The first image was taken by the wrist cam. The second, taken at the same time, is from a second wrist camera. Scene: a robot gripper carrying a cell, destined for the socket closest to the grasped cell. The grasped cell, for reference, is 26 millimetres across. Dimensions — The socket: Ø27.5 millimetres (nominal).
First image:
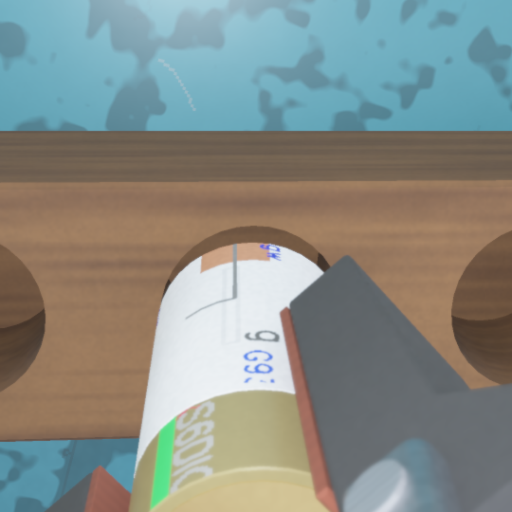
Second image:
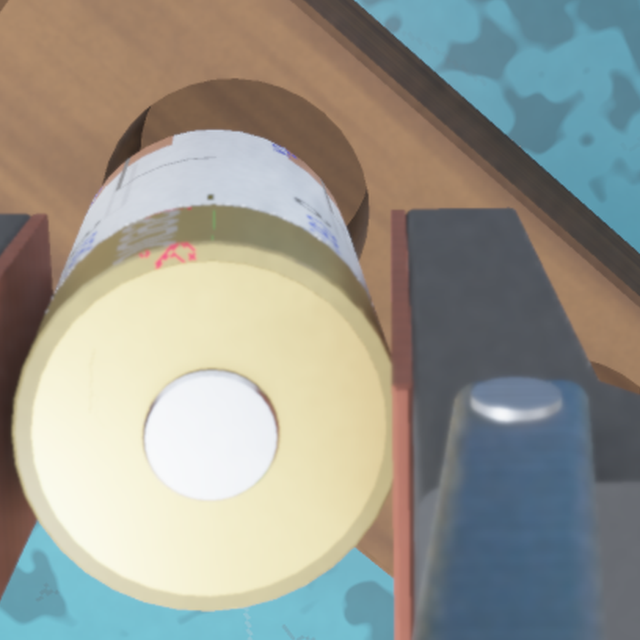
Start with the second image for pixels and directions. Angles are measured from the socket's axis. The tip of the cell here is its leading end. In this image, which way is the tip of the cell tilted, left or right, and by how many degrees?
Left, 5.6 degrees
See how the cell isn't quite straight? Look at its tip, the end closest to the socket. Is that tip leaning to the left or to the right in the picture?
Left
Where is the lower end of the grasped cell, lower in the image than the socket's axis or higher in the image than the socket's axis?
lower
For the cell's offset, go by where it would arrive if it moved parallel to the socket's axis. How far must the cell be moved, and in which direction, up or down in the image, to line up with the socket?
2 mm up
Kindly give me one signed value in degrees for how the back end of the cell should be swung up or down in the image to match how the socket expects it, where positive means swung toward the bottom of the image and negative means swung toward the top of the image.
+2.1°
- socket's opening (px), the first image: (252, 312)
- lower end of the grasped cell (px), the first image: (251, 327)
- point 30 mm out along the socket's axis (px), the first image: (268, 406)
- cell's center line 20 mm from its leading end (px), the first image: (254, 406)
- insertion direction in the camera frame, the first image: [-0.09, -0.26, 0.96]
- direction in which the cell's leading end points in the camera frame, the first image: [-0.04, -0.35, 0.94]
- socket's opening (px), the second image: (235, 210)
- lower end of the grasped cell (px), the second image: (215, 262)
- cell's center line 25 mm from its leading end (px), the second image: (213, 331)
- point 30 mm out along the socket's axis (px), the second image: (203, 293)
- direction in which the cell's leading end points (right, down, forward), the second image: [-0.12, -0.19, 0.97]
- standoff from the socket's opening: 11 mm
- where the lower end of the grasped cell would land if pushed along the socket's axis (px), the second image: (226, 233)
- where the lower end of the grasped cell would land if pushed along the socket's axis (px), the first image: (246, 297)
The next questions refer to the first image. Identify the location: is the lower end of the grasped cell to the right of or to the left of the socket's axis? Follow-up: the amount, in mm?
0 mm
